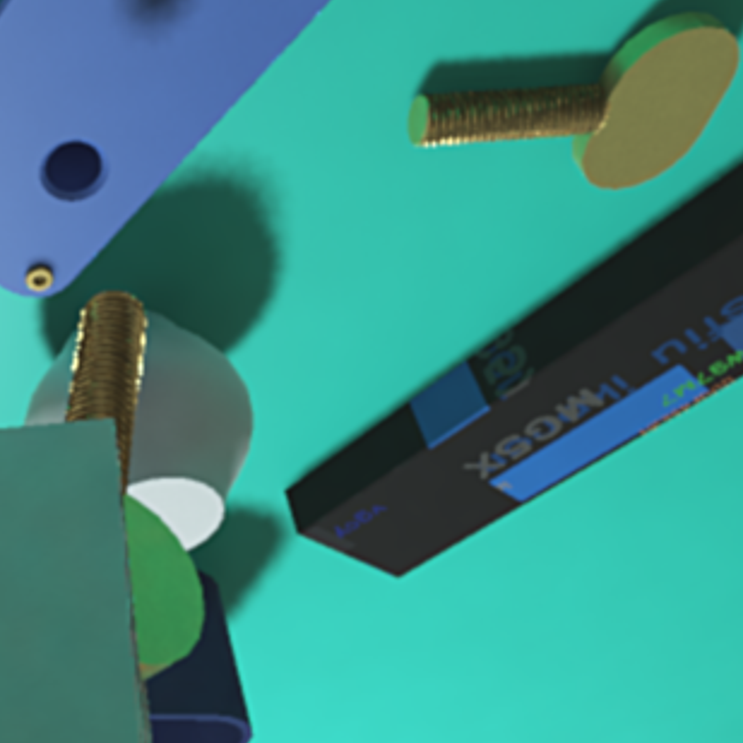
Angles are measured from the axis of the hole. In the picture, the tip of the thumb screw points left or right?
right
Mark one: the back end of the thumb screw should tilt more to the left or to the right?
right
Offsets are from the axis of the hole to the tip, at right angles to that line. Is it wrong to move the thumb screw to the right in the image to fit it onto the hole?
Yes
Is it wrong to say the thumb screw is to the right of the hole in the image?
No
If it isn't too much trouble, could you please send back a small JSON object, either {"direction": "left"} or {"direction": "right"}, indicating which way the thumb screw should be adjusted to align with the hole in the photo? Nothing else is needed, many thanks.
{"direction": "left"}
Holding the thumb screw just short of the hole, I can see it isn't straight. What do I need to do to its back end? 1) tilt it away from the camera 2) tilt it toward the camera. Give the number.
1
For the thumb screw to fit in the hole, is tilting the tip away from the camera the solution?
No
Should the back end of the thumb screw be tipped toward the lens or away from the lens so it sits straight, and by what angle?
Away from the lens, 8°
